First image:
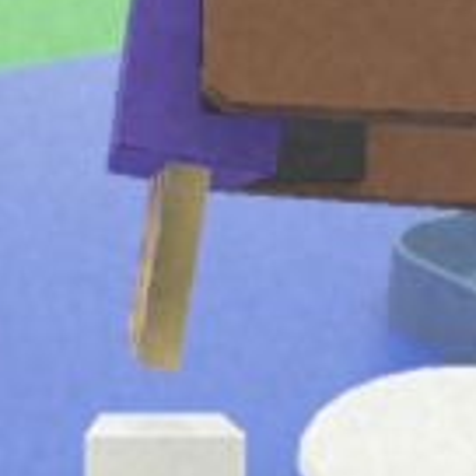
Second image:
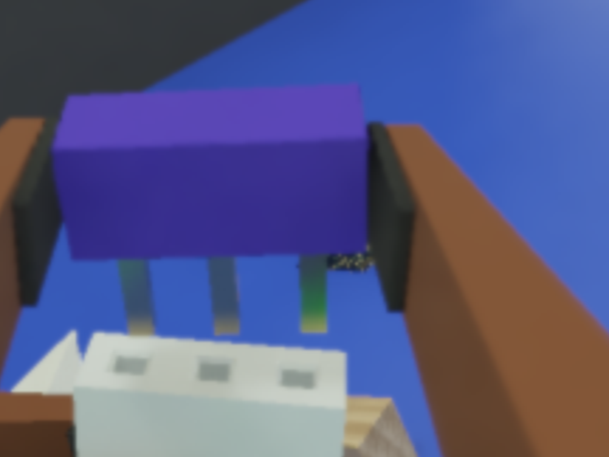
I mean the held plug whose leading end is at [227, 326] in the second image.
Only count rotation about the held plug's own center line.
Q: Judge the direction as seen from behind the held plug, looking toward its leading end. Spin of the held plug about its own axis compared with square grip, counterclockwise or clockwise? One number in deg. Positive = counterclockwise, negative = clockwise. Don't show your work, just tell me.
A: -2

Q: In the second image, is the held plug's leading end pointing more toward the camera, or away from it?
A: Away

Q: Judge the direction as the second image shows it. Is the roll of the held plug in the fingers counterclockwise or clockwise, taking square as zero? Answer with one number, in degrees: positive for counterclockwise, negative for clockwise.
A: -2
